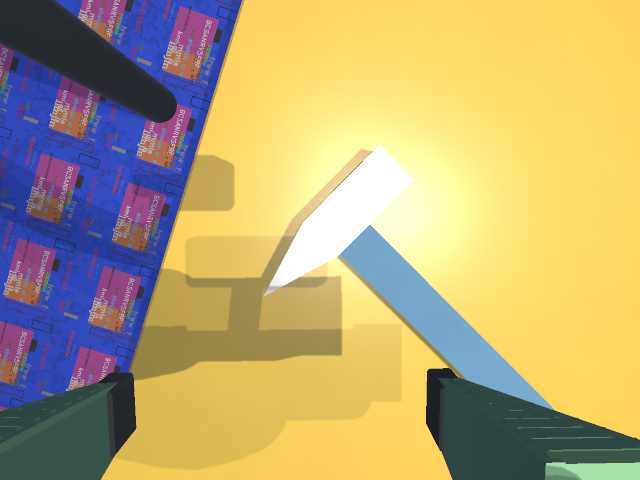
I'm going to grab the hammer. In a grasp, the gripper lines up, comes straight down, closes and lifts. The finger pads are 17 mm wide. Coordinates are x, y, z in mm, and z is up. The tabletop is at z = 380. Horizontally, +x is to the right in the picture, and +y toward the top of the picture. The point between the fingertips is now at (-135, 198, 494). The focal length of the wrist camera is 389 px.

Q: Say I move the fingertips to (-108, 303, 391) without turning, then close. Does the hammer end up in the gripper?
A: No
